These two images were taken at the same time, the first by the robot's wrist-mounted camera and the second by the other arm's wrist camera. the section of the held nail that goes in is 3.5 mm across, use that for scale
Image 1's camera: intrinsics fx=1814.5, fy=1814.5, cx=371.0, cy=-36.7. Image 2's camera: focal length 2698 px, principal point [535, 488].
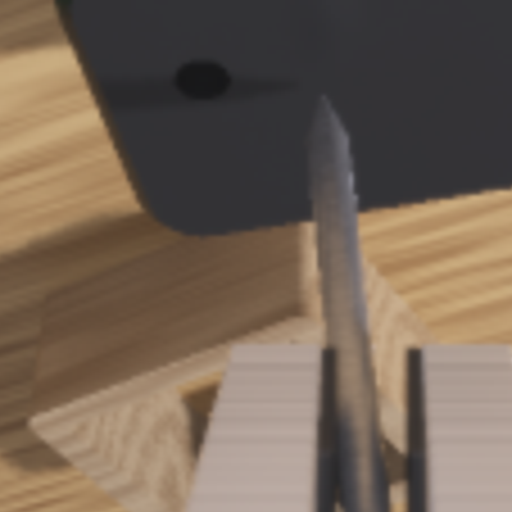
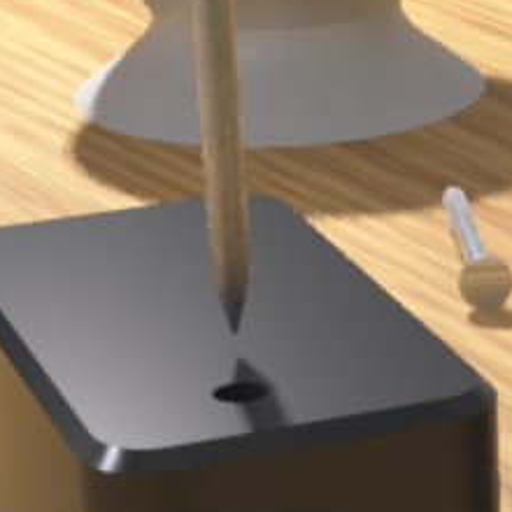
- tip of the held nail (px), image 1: [322, 96]
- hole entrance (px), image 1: [202, 80]
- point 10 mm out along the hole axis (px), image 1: [198, 166]
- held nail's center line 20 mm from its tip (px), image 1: [342, 281]
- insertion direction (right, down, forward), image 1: [-0.04, -0.66, 0.75]
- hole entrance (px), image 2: [240, 392]
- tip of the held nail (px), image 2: [234, 332]
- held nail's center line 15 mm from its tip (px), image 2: [223, 166]
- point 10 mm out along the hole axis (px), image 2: [232, 281]
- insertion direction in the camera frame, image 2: [0.02, 0.91, 0.41]
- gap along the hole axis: 1.6 mm
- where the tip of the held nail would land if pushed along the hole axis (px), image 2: [235, 349]
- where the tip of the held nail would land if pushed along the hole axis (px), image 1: [322, 83]
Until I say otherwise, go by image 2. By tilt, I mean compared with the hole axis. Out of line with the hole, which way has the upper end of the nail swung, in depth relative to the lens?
Away from the lens
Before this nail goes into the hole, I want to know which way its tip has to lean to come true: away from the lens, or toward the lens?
Away from the lens
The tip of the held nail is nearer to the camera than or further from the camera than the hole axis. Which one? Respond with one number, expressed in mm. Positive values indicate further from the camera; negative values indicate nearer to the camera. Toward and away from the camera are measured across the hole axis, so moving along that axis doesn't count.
+10.3
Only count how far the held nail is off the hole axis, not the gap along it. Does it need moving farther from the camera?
No.
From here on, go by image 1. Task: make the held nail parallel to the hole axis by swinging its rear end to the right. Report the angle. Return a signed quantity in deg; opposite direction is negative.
-3
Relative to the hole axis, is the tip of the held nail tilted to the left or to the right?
left
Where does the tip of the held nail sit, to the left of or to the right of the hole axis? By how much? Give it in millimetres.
right, 10.3 mm
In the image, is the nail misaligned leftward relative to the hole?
No
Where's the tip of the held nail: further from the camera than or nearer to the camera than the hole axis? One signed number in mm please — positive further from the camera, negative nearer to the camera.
+0.3
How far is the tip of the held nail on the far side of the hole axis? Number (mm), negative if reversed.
+0.3
